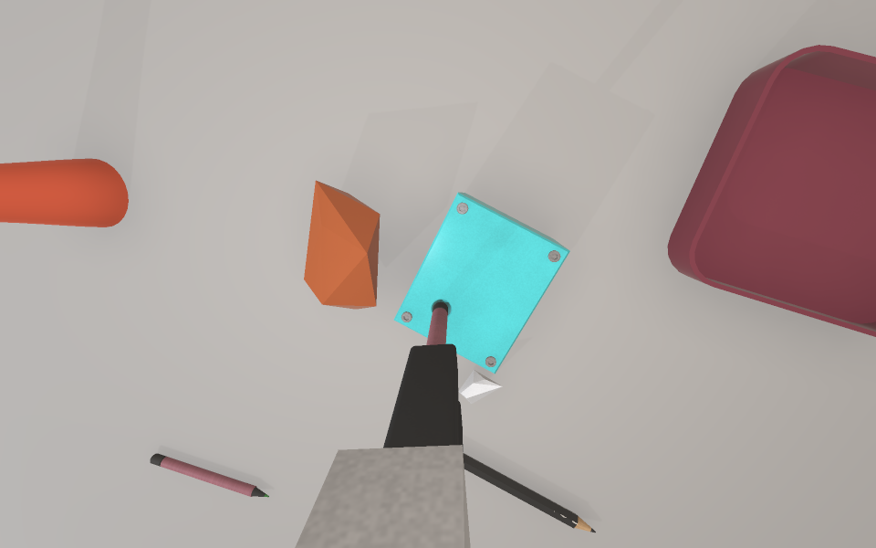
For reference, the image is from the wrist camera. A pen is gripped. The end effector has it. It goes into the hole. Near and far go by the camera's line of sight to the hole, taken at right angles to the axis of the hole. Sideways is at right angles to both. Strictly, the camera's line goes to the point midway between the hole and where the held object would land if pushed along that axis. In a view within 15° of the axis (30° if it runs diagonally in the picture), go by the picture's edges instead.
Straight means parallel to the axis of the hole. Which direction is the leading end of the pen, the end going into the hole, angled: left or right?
left
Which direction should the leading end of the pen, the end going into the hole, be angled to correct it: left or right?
right
